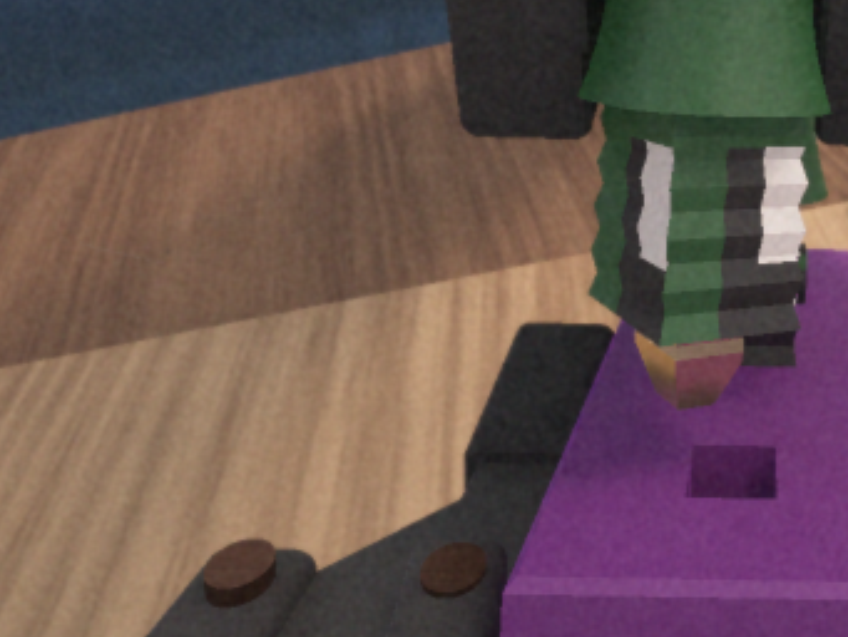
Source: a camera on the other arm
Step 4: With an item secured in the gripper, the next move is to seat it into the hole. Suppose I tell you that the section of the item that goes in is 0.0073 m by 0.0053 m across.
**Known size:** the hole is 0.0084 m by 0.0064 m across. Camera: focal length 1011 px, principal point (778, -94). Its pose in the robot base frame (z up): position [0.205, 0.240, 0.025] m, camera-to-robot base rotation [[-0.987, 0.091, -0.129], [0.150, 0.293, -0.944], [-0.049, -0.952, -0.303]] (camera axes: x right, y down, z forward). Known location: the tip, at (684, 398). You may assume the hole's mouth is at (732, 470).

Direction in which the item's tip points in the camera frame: [-0.05, 0.99, -0.12]
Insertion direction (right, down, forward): [-0.03, 1.00, -0.09]
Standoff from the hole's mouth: 4.9 mm
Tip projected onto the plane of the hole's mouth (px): (682, 468)
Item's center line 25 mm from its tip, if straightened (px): (696, 55)
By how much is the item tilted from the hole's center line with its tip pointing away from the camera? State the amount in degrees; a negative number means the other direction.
-1
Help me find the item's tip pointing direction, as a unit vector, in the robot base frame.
[0.16, 0.40, -0.90]
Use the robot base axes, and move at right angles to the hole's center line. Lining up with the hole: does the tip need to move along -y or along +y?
+y
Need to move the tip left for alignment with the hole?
No
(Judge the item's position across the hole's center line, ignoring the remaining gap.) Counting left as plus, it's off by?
3.7 mm
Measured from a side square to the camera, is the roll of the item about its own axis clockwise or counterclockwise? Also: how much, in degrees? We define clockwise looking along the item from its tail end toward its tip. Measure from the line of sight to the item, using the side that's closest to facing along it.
Counterclockwise, 26°
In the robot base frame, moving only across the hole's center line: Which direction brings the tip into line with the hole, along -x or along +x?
-x
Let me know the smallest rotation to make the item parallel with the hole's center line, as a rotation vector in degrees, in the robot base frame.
[-1, 1, 0]
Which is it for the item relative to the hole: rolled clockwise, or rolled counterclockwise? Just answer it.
Counterclockwise
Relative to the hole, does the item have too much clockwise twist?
No.
